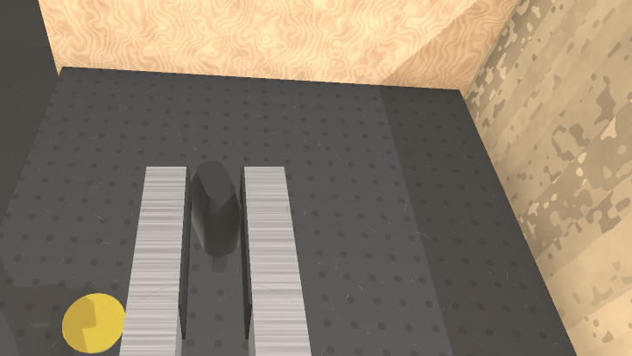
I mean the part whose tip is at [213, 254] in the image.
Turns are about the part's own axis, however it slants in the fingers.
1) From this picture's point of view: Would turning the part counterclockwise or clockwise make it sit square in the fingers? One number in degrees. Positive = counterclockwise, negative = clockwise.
-19
